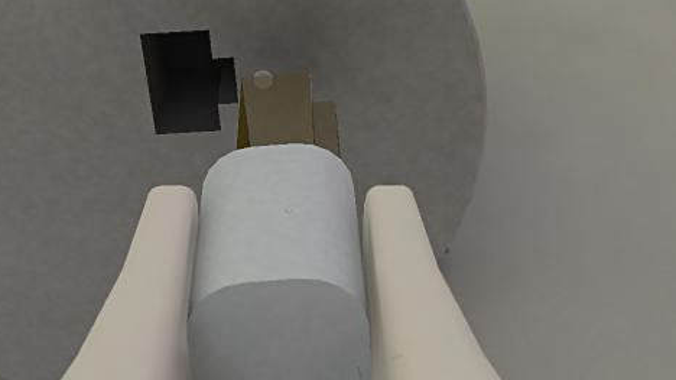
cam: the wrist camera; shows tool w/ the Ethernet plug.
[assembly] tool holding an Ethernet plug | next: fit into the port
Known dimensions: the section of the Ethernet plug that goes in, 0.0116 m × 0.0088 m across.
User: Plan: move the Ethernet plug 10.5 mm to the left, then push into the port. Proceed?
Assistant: Yes. It's already straight, so go ahead.
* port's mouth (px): (181, 83)
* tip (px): (281, 125)
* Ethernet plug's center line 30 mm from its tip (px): (281, 338)
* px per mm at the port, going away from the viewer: 8.3
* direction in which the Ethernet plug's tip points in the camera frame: [-0.02, -0.52, 0.86]
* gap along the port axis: 7.1 mm
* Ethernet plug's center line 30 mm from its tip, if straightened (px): (281, 338)
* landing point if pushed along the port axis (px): (281, 90)
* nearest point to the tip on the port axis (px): (175, 118)
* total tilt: 0.0 degrees
